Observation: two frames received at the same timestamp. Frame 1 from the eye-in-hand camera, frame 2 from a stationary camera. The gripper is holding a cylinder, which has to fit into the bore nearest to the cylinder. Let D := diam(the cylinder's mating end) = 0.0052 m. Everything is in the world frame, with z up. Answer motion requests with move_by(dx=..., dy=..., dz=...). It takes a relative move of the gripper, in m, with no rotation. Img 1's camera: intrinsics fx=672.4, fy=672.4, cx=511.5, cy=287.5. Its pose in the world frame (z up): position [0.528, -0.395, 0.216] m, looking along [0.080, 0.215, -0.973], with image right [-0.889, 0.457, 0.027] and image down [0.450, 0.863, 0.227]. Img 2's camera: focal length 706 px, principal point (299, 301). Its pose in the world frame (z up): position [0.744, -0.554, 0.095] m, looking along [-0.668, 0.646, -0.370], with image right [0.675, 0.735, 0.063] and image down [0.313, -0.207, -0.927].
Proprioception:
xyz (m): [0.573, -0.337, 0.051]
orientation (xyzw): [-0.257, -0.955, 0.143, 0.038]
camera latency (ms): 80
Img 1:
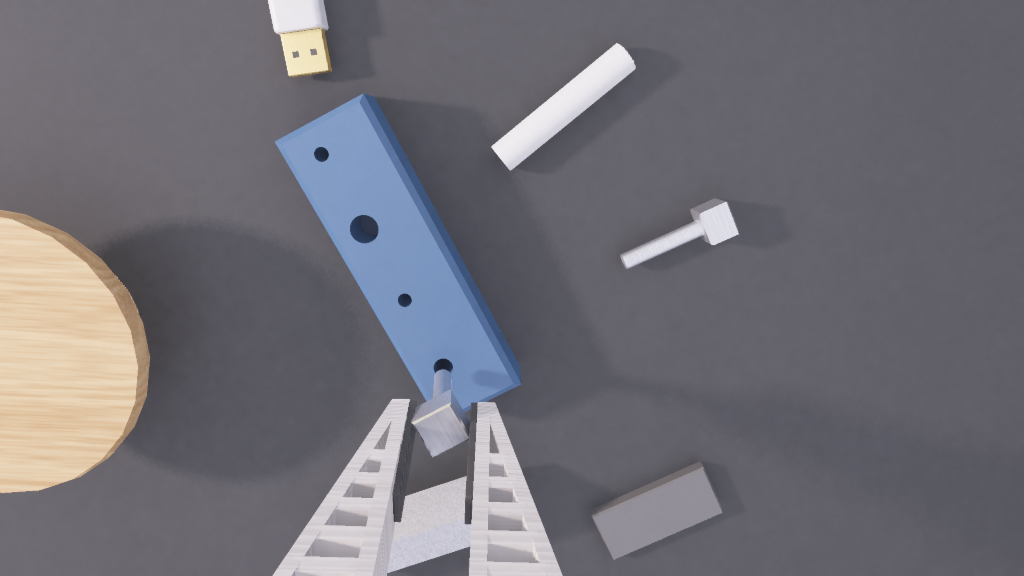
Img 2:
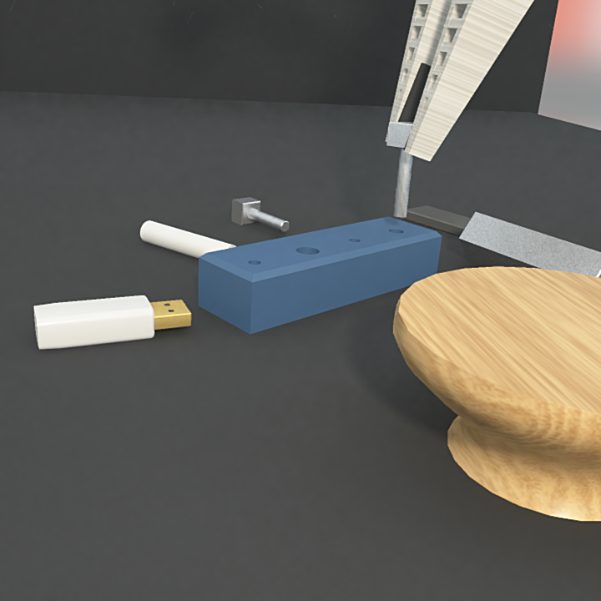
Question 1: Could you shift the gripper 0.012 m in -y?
move_by(dx=0.000, dy=-0.012, dz=0.000)
